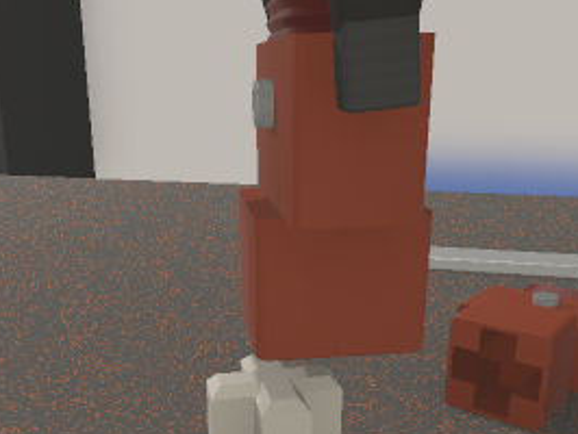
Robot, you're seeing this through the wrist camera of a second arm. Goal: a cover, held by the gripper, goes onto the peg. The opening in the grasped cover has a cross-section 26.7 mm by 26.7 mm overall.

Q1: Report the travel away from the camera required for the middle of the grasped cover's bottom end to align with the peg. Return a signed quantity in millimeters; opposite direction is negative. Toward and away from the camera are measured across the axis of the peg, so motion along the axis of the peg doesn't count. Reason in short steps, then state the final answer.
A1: Bottom at (324, 326), peg at (273, 374)
Gap along the axis ≈ 7.5 mm
Pushed straight on, it lands at (323, 361)
Its miss has a component of 13.7 px further from the camera
Scale that way ≈ 2.15 px/mm
Offset = 13.7 / 2.15 = 6.4 mm
=> -6.4
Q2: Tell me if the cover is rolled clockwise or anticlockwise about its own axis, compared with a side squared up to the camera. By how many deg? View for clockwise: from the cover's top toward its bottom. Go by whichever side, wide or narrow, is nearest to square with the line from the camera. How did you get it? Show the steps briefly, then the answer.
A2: Across its bottom, its midline runs from (247, 330) to (399, 322)
Square to the camera, that would run from (247, 324) to (402, 328)
So it's rolled about 13° anticlockwise
=> Anticlockwise, 13°
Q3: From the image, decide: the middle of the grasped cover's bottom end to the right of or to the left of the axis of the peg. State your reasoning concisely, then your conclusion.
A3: Bottom at (324, 326), peg at (273, 374)
Gap along the axis ≈ 7.5 mm
Pushed straight on, it lands at (323, 361)
Its miss has a component of 50.1 px to the right
Scale that way ≈ 5.17 px/mm
Offset = 50.1 / 5.17 = 9.7 mm
=> Right
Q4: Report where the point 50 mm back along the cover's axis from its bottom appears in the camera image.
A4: (330, 53)
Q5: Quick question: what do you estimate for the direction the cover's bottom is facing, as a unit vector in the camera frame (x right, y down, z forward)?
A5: [0.01, 0.95, 0.32]
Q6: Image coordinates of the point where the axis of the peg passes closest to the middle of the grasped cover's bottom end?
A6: (273, 338)
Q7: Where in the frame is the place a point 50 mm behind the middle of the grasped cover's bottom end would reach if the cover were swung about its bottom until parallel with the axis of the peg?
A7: (330, 53)
